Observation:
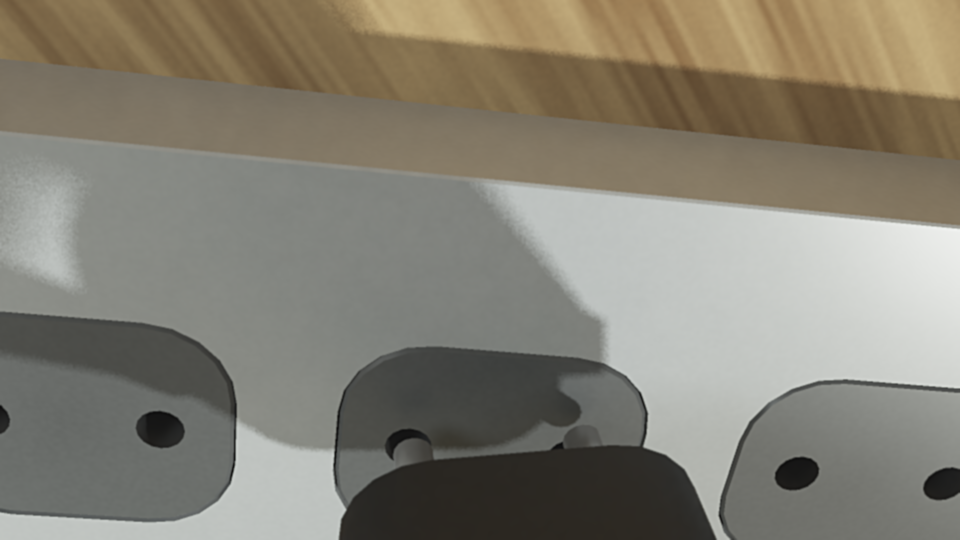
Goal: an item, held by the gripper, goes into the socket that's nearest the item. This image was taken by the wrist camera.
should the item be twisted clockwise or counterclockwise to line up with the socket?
clockwise

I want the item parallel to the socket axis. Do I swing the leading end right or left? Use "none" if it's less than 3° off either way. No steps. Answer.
right

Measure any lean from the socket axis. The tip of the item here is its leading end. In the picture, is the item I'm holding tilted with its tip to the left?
Yes

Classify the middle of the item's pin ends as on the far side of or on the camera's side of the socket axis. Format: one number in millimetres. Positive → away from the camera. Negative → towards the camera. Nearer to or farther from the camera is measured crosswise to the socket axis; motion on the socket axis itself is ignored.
-4.0

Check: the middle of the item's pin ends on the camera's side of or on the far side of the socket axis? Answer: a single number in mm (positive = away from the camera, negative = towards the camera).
-4.0

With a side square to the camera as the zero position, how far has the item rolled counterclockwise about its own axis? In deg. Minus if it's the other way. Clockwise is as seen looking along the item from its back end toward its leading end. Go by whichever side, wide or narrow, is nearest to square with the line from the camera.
-10

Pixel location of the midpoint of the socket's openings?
x=489, y=452

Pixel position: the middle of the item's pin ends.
x=497, y=443

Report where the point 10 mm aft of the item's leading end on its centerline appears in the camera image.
x=510, y=506

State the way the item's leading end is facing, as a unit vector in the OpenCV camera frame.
[-0.12, -0.52, 0.85]

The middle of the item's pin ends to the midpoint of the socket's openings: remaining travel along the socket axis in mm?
3.3 mm

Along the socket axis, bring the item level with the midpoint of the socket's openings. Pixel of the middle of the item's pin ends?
x=495, y=425

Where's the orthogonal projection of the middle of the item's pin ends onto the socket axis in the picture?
x=491, y=471
